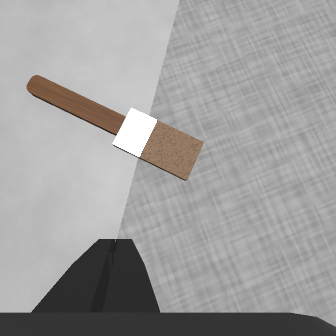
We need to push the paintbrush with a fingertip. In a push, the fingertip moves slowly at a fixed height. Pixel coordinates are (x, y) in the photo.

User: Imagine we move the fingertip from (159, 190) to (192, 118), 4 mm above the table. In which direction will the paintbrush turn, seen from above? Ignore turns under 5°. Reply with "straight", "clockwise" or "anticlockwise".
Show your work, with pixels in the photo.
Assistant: In the photo, it goes mostly up.
The center of mass is at (122, 127).
The push's line passes right of the center of mass.
Pushing up, right of the center of mass, turns it counterclockwise.
Answer: anticlockwise
